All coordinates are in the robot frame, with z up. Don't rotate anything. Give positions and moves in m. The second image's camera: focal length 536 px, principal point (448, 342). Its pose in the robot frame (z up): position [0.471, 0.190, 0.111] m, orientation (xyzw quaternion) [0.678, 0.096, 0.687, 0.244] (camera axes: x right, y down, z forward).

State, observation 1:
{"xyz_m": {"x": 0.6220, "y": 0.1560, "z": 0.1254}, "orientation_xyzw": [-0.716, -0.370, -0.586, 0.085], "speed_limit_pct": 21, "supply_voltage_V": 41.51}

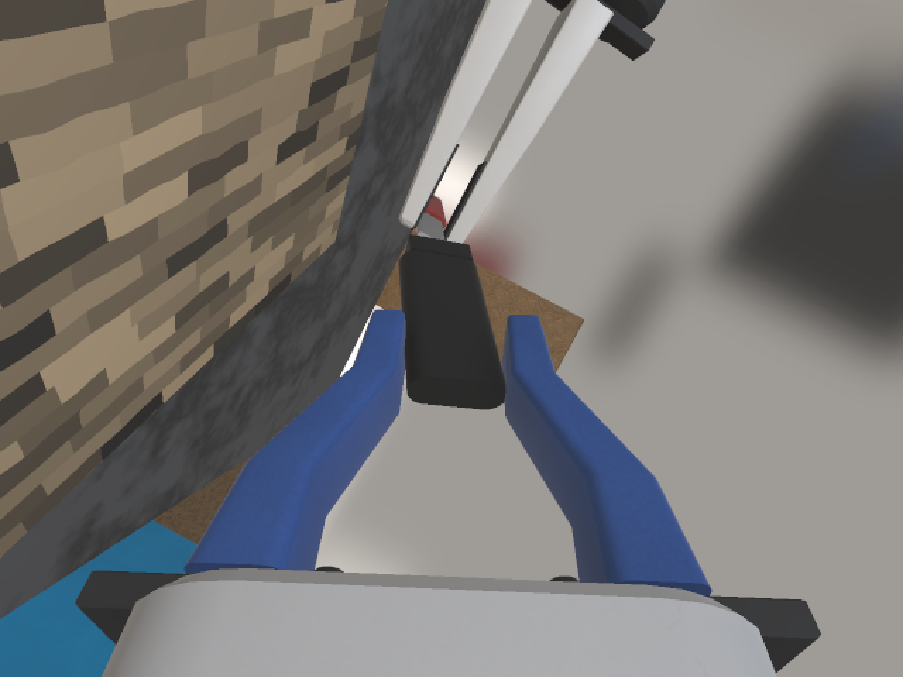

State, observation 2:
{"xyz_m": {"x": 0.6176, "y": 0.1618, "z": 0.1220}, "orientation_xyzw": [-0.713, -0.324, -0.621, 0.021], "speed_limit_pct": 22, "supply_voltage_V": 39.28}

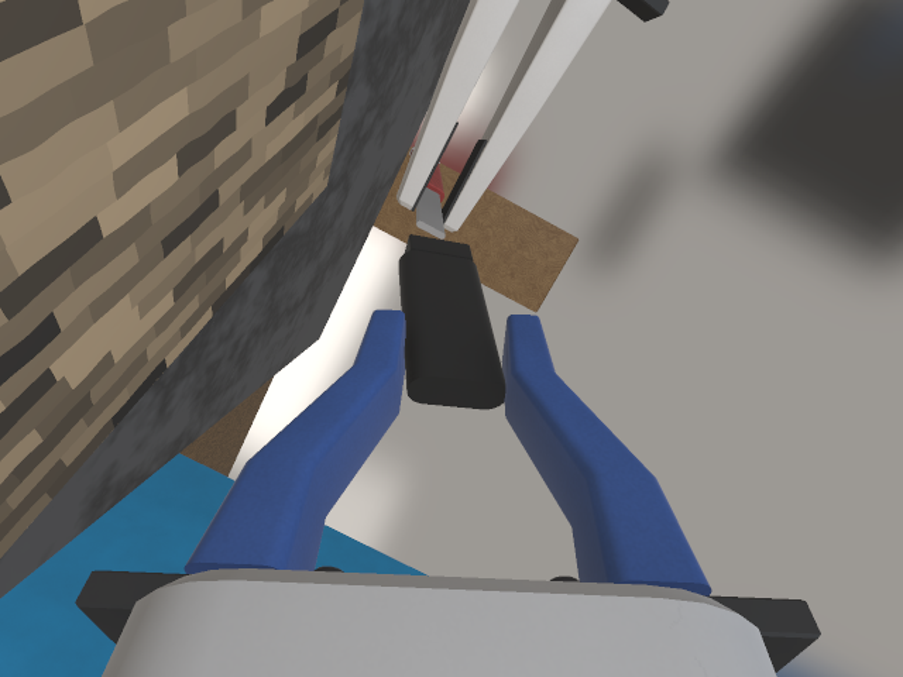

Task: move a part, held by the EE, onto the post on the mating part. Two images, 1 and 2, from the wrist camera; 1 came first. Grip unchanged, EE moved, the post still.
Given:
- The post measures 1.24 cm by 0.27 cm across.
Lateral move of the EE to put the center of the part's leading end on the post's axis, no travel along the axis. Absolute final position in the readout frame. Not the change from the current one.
{"x": 0.6181, "y": 0.1601, "z": 0.1218}
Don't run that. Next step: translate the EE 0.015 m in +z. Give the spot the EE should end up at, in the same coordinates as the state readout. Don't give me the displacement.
{"x": 0.6176, "y": 0.1618, "z": 0.1370}
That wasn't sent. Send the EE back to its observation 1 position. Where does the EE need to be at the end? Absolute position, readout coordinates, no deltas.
{"x": 0.6220, "y": 0.1560, "z": 0.1254}
